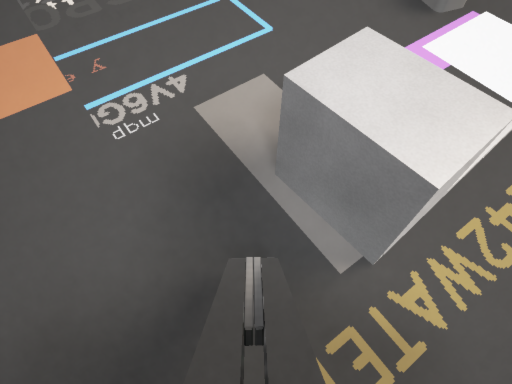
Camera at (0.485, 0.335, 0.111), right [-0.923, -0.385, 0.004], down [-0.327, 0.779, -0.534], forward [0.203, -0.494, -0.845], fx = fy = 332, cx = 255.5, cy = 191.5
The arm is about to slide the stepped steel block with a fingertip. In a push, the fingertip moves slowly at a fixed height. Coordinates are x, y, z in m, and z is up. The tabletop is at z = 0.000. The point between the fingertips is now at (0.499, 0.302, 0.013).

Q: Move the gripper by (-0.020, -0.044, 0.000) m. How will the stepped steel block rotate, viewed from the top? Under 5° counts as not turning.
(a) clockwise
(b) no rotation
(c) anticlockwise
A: b

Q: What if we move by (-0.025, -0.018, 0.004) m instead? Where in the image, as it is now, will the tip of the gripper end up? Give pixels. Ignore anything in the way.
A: (350, 236)

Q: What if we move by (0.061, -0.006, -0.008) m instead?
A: (109, 196)

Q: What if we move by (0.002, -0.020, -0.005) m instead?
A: (270, 216)
